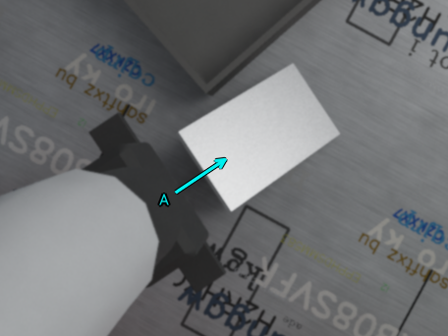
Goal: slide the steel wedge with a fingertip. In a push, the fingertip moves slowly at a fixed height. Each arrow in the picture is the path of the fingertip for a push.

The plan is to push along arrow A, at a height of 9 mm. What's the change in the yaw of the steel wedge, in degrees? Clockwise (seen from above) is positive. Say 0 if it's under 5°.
0
